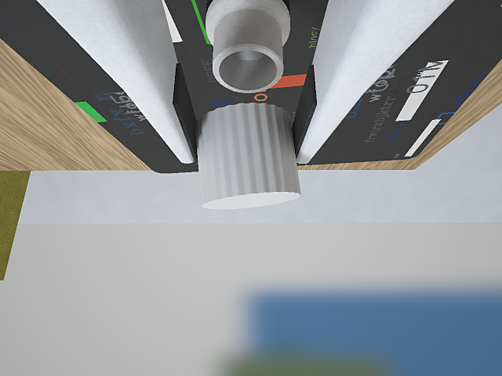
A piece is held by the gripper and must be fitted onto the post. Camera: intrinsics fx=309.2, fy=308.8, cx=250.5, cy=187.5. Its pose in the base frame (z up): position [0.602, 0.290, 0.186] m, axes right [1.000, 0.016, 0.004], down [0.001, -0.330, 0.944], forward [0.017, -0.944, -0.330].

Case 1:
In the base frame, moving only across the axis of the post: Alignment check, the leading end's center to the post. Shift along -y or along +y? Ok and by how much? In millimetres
-y, 8.7 mm

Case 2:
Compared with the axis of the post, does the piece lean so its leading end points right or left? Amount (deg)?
left, 6°

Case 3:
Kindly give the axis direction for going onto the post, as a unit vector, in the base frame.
[0.00, 0.00, -1.00]

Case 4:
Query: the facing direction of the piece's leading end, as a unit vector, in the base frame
[-0.11, 0.15, -0.98]

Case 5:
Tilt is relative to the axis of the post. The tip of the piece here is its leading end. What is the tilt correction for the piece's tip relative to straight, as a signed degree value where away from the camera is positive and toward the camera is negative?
+9°

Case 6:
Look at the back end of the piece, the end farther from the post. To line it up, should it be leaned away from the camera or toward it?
Toward it

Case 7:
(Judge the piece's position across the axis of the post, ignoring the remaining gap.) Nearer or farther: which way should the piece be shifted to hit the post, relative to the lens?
Farther

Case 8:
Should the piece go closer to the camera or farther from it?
Farther

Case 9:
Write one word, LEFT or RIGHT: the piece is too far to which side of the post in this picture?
LEFT

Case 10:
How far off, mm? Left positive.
2.1 mm

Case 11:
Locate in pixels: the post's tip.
(248, 72)

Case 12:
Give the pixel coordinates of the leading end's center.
(242, 124)

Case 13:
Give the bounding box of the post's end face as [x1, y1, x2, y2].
[213, 46, 282, 93]

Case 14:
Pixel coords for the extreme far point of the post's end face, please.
(247, 93)

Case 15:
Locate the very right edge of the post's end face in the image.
(281, 72)

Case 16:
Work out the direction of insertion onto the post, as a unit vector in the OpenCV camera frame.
[0.00, -0.94, 0.33]

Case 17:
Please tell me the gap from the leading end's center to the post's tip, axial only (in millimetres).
30.6 mm

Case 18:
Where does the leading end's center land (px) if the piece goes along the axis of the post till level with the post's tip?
(243, 57)
